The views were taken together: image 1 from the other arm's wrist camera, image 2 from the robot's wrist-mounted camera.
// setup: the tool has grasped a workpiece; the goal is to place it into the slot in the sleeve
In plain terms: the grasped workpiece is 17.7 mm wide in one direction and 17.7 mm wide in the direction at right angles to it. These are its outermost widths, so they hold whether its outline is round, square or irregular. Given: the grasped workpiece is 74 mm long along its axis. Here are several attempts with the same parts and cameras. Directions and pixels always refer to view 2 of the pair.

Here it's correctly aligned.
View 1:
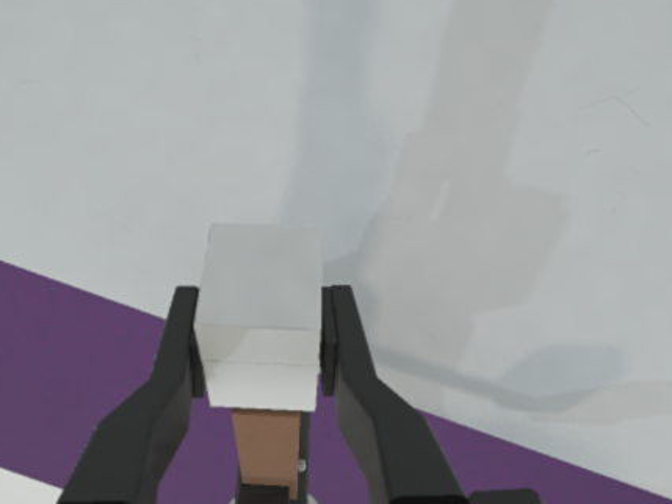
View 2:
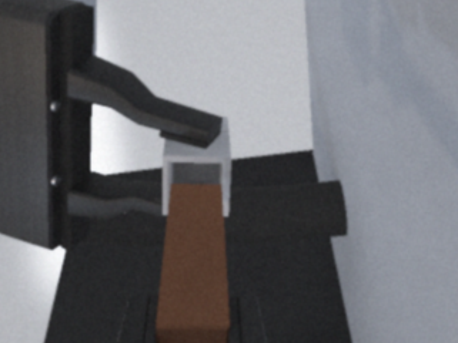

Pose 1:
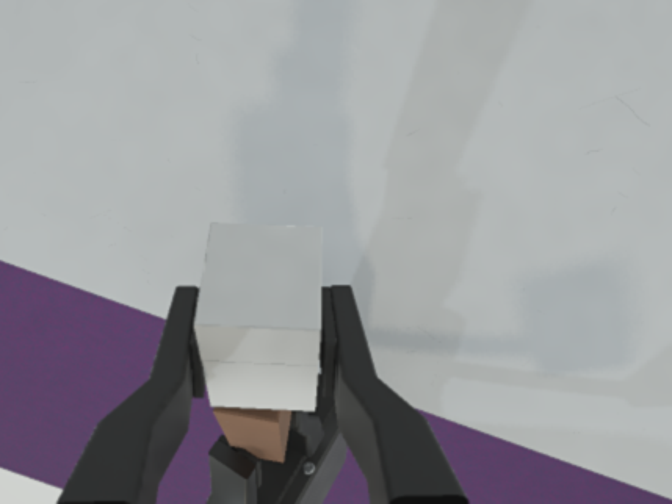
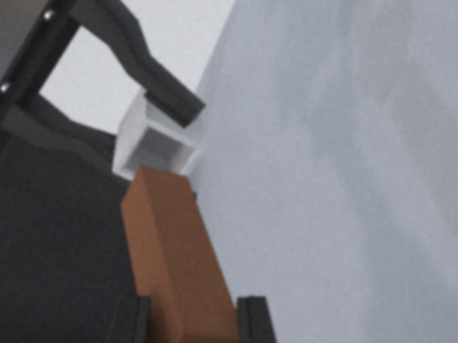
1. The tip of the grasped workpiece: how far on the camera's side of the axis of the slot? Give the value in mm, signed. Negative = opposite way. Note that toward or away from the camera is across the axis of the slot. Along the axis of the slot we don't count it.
-3.8
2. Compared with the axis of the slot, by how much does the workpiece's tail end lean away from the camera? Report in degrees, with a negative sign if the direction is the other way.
4.8
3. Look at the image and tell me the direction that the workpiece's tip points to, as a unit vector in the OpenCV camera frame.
[-0.26, -0.53, 0.81]

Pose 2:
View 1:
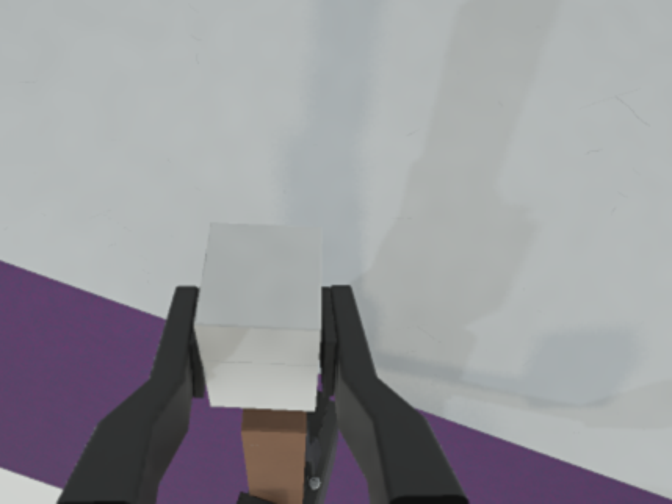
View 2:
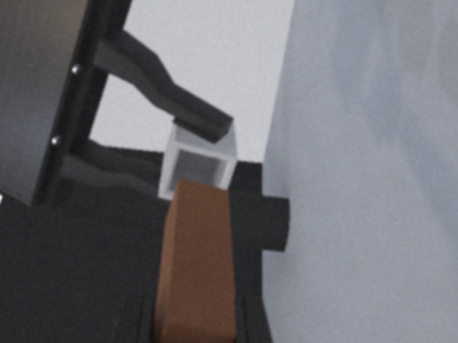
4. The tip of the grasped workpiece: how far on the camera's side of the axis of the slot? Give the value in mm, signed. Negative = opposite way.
1.9
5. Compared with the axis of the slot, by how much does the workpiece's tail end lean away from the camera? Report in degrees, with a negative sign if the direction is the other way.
0.0
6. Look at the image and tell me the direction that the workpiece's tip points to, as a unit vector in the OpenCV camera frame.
[-0.03, -0.44, 0.90]

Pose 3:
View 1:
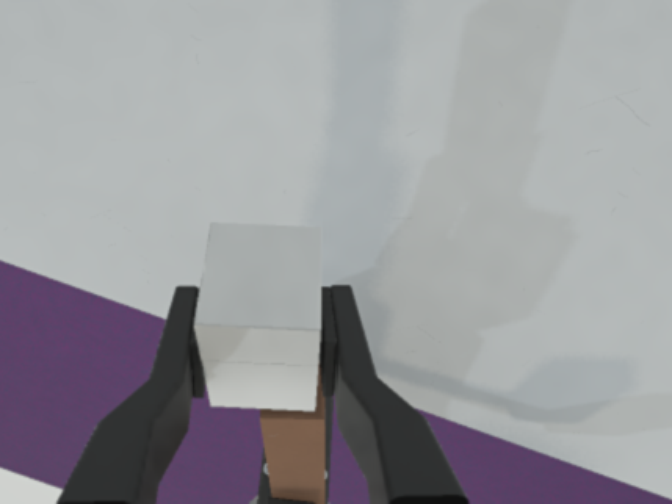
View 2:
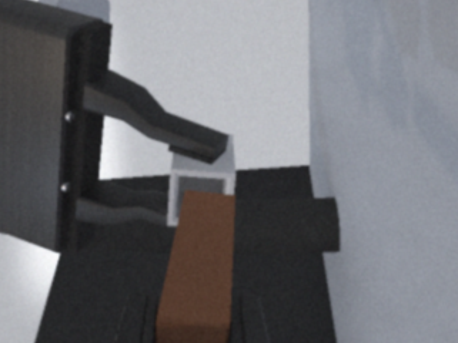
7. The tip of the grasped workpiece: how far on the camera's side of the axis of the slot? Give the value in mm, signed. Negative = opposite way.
6.7
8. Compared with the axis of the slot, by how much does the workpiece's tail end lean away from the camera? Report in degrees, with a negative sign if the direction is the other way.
-2.5
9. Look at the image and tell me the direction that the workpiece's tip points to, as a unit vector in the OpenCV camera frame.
[0.03, -0.37, 0.93]
